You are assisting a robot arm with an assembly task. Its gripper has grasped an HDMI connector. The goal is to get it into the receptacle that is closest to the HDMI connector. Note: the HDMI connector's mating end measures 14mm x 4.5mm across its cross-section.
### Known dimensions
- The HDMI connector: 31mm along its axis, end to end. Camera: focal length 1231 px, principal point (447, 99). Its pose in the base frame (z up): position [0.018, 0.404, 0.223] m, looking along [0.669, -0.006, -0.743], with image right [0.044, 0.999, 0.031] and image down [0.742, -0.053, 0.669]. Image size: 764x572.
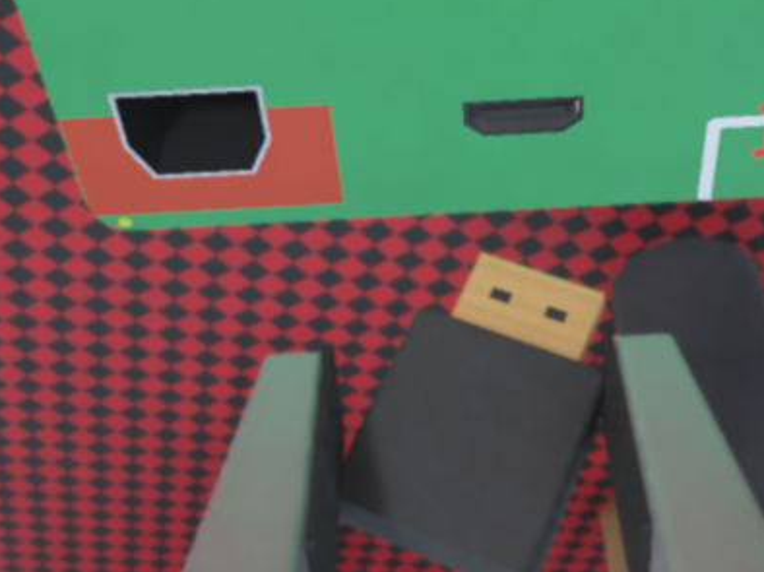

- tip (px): (543, 281)
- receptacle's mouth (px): (523, 116)
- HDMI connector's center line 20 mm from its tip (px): (471, 448)
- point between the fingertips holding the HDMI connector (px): (470, 382)
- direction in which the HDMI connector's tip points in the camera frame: [0.40, -0.75, 0.54]
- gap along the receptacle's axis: 33 mm
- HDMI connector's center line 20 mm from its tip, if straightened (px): (561, 444)
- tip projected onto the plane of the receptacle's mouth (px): (520, 82)

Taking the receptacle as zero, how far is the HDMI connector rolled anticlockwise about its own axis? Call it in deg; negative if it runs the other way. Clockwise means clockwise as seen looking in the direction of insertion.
0

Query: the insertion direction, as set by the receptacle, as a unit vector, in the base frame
[0.00, 0.00, -1.00]

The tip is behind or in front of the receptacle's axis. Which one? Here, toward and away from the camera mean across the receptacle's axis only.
in front

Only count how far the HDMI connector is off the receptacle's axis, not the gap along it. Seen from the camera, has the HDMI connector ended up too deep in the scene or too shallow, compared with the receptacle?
Too shallow

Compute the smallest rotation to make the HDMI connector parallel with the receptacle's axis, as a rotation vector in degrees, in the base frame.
[-26, -11, 0]

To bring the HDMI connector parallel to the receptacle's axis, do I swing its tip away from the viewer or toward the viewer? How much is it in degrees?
9 degrees away

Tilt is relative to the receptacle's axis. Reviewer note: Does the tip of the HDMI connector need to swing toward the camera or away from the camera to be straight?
The tip needs to swing 9° away from the camera.

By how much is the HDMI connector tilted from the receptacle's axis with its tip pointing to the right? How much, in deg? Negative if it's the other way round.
27

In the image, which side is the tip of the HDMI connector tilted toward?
Right

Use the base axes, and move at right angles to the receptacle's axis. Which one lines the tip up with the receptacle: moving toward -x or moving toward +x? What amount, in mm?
6 mm +x
